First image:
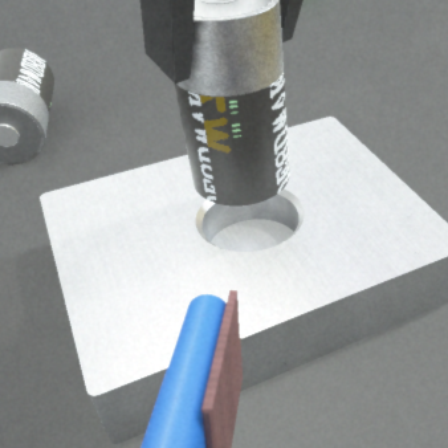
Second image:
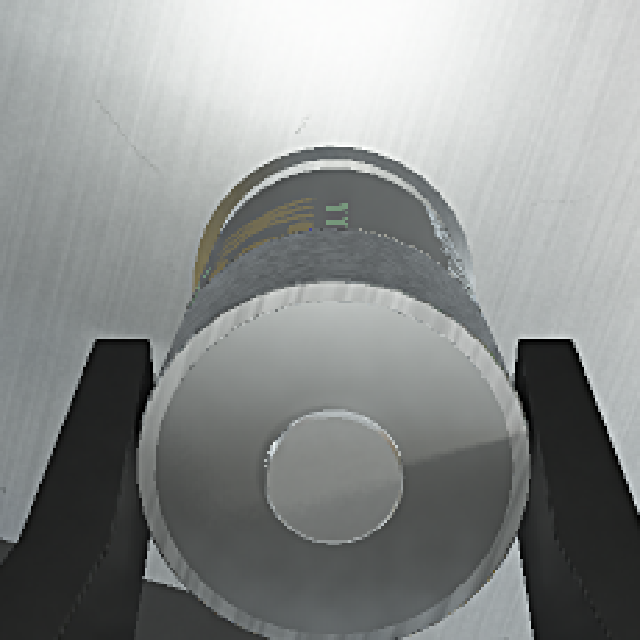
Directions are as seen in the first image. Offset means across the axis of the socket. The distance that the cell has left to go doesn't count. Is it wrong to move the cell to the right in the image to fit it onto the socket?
No
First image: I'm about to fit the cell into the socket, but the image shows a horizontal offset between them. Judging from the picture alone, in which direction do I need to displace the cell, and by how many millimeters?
Right, 1.4 mm.
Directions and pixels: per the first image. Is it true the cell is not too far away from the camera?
No
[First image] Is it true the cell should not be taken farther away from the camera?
Yes
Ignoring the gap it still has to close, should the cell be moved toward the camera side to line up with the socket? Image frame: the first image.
Yes
